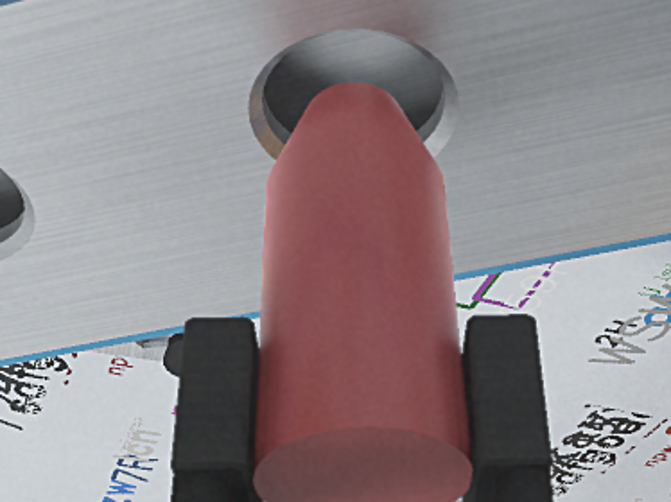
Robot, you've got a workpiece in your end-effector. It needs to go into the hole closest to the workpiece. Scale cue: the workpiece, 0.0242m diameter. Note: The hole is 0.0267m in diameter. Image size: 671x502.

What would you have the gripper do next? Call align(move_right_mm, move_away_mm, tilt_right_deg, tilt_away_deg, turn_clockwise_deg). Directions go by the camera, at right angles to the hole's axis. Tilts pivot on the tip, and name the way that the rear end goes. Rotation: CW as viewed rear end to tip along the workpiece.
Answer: align(0.1, 0.1, 0, 0, 0)
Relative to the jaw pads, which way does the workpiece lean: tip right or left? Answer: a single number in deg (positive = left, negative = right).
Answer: +1
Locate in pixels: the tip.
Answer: [353, 118]
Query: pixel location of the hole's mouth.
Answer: [354, 113]
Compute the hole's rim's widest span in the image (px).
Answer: 184
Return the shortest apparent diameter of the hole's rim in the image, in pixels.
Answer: 135
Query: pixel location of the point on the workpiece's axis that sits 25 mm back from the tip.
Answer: [357, 253]
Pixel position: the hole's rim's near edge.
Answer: [352, 40]
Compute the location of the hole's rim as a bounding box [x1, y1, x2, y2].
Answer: [261, 40, 445, 176]
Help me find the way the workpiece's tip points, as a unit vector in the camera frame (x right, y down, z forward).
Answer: [-0.03, -0.79, 0.61]
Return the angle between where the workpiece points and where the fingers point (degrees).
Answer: 4
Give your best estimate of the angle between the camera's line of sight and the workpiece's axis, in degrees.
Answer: 44
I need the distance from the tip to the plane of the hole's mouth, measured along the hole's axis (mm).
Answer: 1.2
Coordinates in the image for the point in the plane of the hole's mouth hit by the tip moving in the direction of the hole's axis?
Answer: [353, 112]
